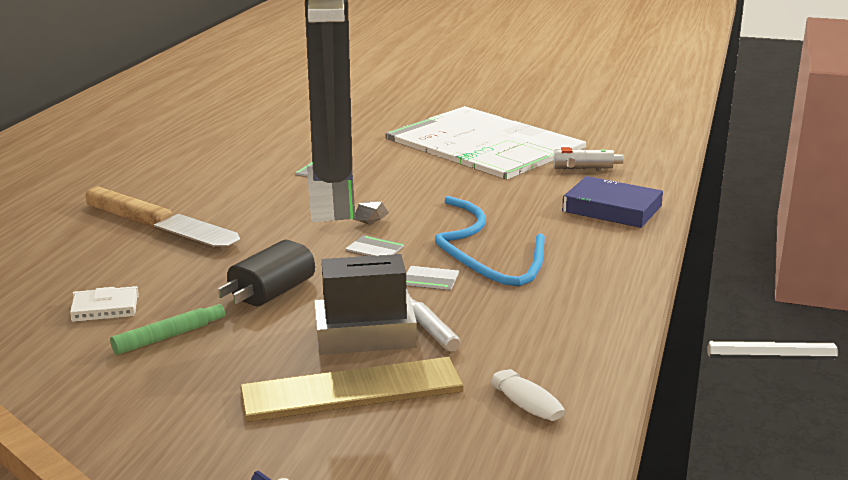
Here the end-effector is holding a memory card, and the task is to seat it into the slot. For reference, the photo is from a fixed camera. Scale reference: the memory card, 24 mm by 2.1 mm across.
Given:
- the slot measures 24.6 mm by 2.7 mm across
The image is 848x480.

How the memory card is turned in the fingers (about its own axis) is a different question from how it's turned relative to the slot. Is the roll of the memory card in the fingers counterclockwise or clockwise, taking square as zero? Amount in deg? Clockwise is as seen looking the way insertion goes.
Counterclockwise, 3.7°

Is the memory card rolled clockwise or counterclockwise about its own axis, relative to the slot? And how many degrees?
Counterclockwise, 0.8°

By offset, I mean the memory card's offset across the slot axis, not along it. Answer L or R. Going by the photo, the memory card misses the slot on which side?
L

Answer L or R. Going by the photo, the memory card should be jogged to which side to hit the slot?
R

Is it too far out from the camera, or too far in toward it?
Too far in toward the camera, 3.7 mm.

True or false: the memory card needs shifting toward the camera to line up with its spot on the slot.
False
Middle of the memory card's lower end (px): (333, 220)
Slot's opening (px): (368, 264)
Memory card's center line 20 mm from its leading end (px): (330, 185)
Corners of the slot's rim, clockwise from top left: (346, 264), (390, 261), (391, 263), (347, 266)
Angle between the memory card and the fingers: 3.1°
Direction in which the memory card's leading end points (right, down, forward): [0.03, 0.92, 0.40]

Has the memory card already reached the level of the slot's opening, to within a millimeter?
No
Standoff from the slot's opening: 29.5 mm
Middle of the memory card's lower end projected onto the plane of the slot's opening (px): (335, 268)
